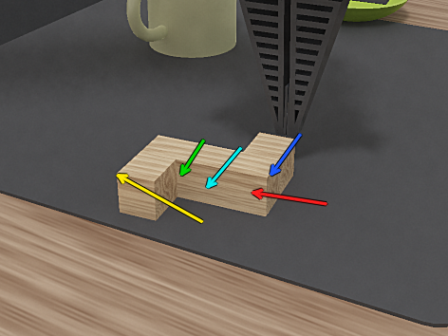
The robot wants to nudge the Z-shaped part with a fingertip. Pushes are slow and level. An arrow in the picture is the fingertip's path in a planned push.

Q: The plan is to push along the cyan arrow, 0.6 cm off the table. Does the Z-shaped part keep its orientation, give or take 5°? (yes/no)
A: yes
